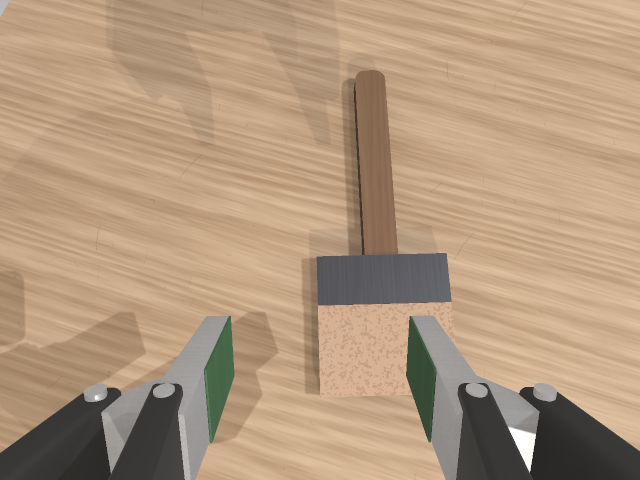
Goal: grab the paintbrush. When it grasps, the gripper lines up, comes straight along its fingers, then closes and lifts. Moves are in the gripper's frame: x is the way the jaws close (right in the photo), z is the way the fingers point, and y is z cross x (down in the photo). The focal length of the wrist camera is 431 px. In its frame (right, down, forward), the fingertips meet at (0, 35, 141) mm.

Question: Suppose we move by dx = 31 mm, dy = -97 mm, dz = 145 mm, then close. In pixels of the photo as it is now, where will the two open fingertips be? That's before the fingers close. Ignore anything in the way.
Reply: (324, 75) and (420, 75)

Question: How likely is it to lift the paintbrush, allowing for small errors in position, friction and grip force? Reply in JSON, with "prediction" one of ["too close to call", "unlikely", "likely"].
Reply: {"prediction": "too close to call"}

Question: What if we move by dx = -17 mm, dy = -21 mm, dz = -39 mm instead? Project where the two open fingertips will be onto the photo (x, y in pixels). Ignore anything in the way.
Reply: (121, 347) and (373, 347)

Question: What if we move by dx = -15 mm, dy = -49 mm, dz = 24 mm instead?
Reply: (196, 187) and (358, 187)

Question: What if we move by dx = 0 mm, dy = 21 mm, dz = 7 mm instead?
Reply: (239, 389) and (400, 389)

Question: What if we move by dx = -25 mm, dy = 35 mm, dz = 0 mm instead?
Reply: (167, 438) and (331, 437)
